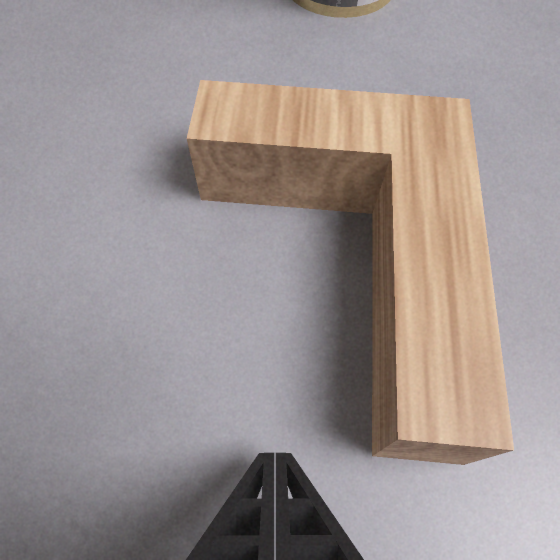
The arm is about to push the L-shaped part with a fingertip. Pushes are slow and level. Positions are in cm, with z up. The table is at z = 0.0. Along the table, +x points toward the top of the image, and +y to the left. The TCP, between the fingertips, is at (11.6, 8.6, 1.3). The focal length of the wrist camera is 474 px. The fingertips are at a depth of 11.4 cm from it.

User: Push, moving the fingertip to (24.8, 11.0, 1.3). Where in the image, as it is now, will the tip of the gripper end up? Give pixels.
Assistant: (211, 75)

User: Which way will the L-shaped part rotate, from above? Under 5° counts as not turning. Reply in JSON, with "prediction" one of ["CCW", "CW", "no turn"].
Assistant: {"prediction": "CW"}

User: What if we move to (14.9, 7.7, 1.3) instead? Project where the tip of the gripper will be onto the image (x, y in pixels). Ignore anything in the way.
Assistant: (308, 330)

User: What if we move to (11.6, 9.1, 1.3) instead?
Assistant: (254, 460)
